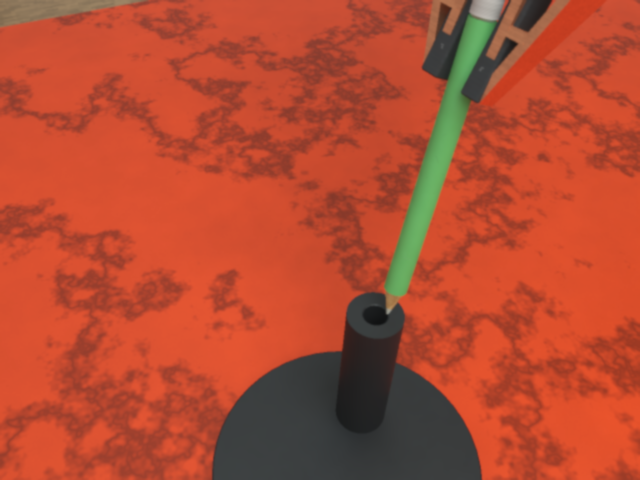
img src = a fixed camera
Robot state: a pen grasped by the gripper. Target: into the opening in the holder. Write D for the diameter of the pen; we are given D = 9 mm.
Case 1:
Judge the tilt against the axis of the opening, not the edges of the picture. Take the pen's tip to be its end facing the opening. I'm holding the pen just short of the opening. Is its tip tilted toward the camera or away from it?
Toward the camera.
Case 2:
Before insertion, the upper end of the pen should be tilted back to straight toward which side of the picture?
Left
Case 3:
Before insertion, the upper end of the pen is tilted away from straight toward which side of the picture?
Right
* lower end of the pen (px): (387, 313)
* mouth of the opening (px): (375, 314)
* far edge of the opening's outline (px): (377, 305)
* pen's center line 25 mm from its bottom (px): (404, 262)
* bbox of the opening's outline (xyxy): [363, 304, 388, 324]
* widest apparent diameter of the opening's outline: 25 px
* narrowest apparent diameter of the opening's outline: 19 px
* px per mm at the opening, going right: 2.5
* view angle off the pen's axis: 53°
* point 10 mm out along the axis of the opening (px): (378, 298)
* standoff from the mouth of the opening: 1 mm
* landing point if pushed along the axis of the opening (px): (387, 315)
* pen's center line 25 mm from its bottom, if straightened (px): (395, 270)
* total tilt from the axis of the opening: 15°
